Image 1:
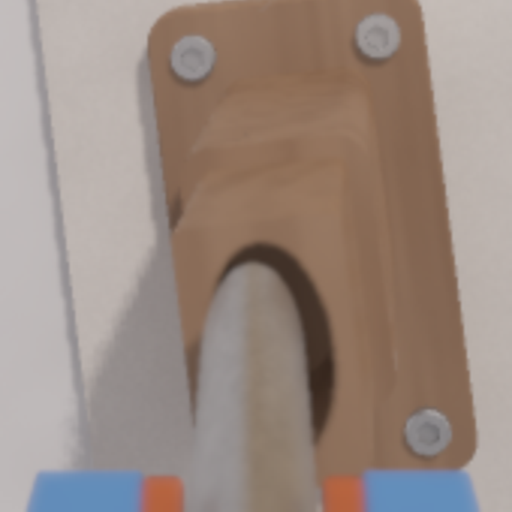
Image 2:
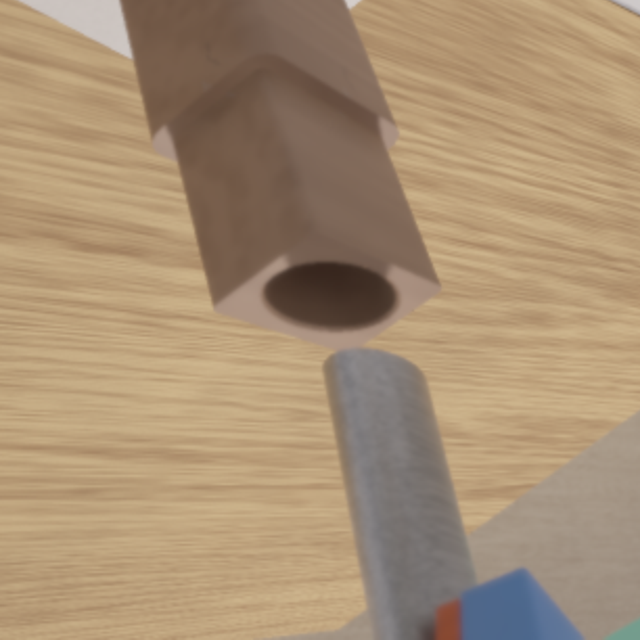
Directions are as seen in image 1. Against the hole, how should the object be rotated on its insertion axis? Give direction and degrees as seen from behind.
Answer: Anticlockwise 7°
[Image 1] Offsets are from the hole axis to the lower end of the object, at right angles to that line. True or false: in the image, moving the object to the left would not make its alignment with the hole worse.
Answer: False
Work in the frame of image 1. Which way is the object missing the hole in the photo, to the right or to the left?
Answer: It's missing it to the left.
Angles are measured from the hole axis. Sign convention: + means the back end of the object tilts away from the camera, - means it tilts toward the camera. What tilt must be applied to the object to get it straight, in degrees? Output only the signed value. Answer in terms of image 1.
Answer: -2
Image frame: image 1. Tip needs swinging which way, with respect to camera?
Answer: Away from the camera.
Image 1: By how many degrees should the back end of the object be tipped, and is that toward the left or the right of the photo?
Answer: 5°, toward the left.
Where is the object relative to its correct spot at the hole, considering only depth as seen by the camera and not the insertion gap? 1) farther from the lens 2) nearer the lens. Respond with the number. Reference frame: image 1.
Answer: 2
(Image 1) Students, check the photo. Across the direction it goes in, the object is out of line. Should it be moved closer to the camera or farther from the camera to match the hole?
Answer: Farther
